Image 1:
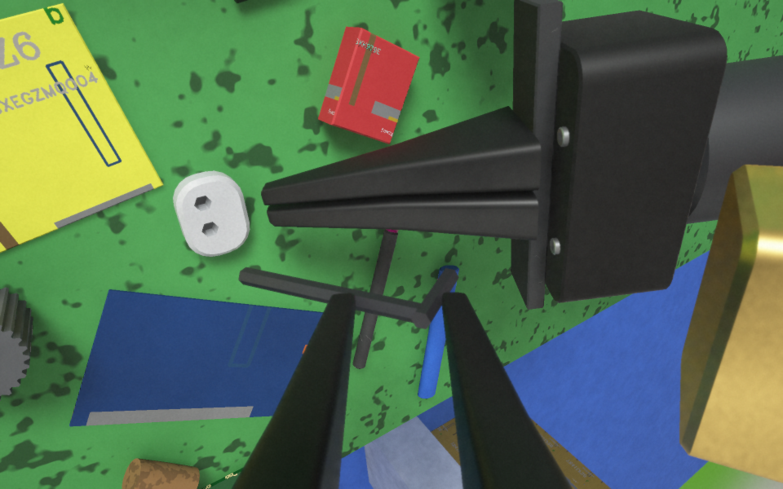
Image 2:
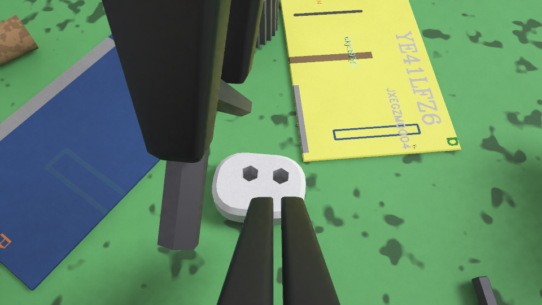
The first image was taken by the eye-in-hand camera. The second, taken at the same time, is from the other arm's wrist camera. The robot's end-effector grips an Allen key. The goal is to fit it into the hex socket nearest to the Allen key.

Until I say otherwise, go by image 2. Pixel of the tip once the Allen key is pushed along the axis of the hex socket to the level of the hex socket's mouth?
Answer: (248, 175)
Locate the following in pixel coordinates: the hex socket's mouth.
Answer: (249, 173)
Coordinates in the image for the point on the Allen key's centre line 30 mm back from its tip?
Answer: (225, 97)
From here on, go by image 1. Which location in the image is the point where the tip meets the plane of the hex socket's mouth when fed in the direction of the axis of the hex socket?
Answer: (212, 229)
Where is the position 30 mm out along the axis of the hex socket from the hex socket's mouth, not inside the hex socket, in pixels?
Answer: (235, 266)
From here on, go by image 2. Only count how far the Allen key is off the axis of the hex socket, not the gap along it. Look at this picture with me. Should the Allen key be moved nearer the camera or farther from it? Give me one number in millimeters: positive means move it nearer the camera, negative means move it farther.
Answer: -0.6 mm
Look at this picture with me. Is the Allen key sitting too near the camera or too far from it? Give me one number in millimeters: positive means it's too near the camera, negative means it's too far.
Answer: +0.6 mm
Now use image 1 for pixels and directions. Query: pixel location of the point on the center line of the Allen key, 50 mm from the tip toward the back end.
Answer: (408, 311)
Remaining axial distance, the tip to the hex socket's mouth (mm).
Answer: 35.8 mm
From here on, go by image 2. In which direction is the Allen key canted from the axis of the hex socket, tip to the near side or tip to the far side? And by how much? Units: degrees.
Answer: Far side, 33.1 deg
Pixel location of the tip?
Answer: (242, 106)
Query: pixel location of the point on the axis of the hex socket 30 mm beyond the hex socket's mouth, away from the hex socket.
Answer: (245, 117)
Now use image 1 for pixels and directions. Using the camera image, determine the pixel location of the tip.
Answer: (243, 275)
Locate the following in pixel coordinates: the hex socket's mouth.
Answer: (210, 229)
